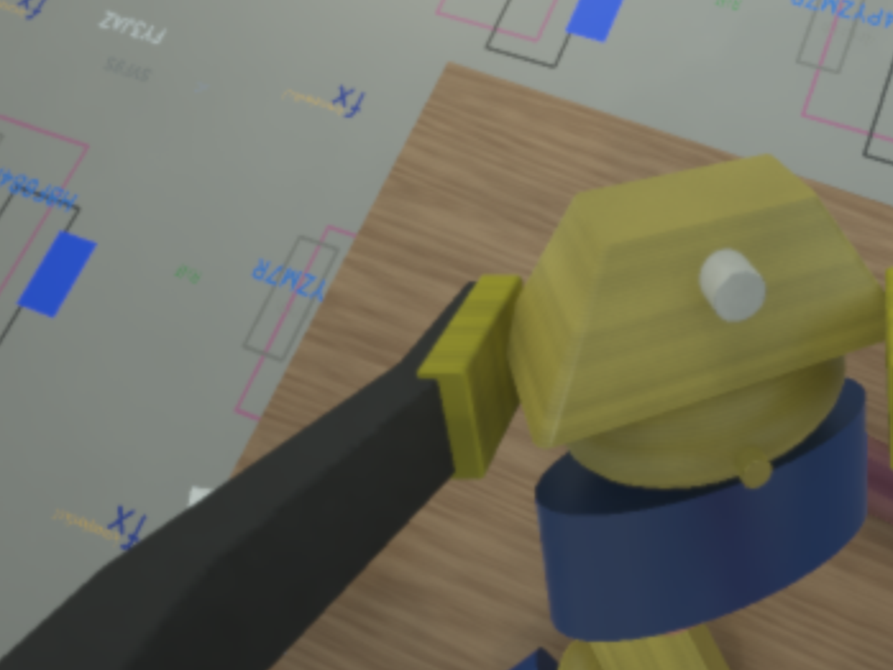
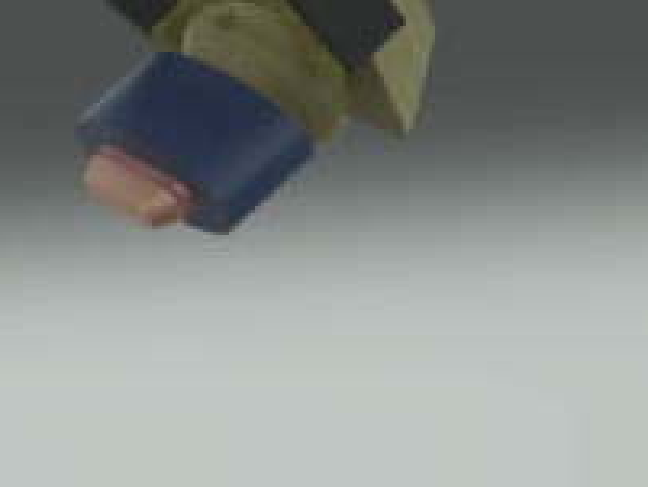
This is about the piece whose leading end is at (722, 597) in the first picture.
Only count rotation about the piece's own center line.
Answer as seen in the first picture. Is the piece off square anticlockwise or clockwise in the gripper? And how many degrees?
anticlockwise, 28°
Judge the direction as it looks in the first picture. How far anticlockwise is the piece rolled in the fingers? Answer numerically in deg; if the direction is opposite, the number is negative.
+28
